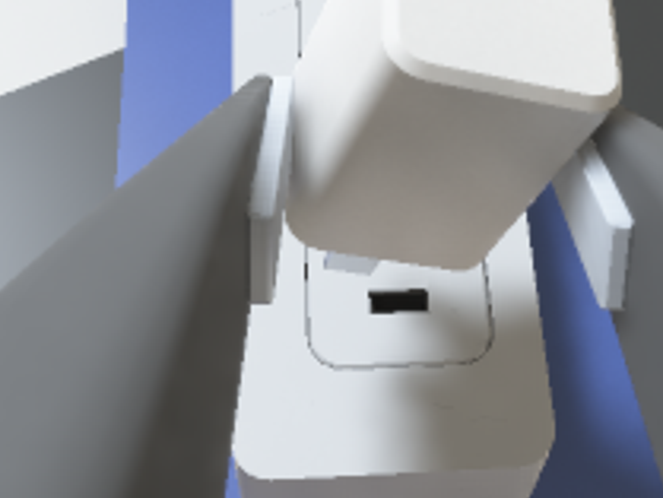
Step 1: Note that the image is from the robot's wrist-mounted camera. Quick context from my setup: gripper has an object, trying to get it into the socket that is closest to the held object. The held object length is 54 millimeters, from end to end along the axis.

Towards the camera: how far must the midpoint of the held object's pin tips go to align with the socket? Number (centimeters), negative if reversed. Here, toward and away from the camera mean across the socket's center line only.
-0.31

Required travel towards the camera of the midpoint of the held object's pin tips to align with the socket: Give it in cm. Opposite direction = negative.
-0.31

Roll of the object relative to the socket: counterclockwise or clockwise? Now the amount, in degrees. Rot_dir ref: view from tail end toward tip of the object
4 degrees clockwise

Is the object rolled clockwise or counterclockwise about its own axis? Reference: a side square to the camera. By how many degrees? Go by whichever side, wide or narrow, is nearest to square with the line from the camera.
27 degrees counterclockwise
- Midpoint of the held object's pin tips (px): (347, 225)
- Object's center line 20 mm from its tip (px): (395, 149)
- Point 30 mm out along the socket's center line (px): (406, 151)
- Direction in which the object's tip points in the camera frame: [-0.33, 0.53, 0.78]
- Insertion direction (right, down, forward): [-0.05, 0.55, 0.83]
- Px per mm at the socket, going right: 6.9
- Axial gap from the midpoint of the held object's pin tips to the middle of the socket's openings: 1.56 cm
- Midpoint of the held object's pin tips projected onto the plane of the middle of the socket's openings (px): (345, 277)
